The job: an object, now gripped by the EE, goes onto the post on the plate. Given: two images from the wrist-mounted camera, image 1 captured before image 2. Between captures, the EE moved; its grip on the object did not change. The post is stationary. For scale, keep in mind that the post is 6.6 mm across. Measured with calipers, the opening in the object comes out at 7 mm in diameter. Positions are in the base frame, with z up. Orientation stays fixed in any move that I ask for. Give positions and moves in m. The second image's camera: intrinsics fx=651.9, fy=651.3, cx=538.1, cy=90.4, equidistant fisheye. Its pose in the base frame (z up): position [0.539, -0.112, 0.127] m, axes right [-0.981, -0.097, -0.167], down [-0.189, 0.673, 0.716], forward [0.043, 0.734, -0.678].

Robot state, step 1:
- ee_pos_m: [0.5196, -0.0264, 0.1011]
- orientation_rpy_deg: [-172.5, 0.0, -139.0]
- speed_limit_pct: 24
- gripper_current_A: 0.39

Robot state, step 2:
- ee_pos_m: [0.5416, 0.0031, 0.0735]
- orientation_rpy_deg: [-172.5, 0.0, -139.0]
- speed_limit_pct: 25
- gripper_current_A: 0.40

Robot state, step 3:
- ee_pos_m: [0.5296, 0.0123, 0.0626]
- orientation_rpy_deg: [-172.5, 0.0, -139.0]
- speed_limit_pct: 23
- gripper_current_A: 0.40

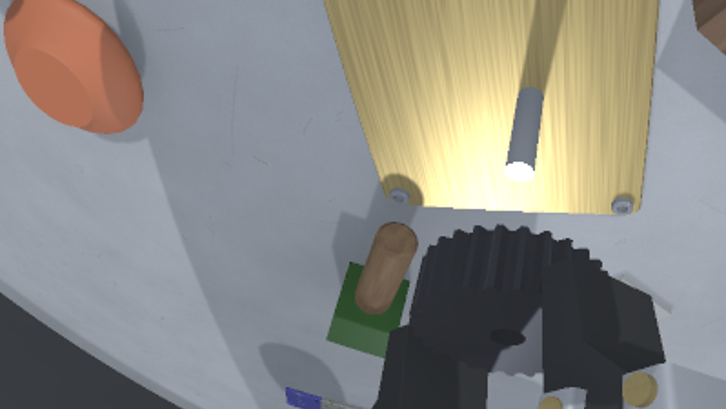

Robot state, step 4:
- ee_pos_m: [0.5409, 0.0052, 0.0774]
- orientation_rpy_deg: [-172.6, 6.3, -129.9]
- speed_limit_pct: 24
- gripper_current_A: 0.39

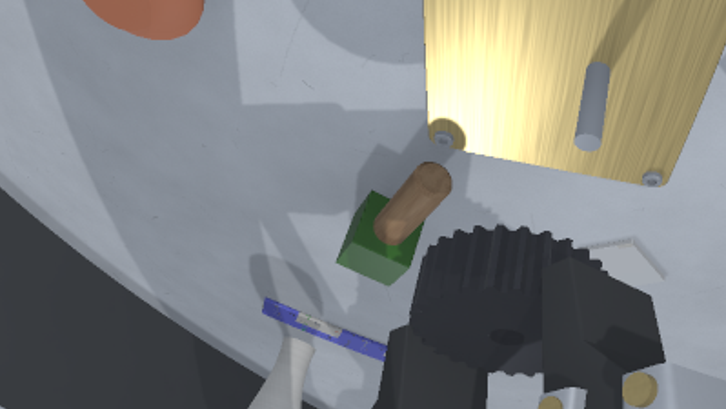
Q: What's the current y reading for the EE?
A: 0.0052 m
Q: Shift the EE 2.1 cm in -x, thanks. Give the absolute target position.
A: [0.5199, 0.0052, 0.0774]
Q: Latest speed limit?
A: 24%
